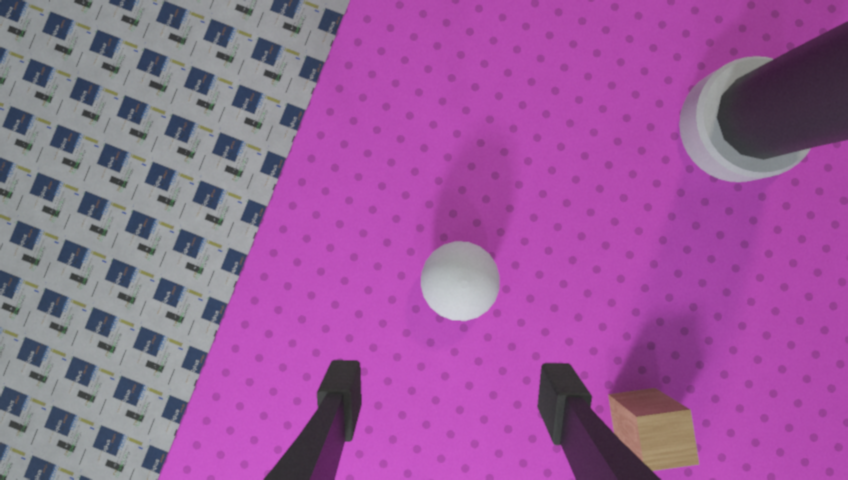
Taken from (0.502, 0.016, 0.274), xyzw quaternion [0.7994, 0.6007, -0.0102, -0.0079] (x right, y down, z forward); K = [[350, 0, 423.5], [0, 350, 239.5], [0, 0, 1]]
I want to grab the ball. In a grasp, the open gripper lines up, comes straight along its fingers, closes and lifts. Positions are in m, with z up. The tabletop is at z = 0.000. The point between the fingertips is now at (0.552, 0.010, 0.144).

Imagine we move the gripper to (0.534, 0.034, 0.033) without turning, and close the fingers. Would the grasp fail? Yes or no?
No
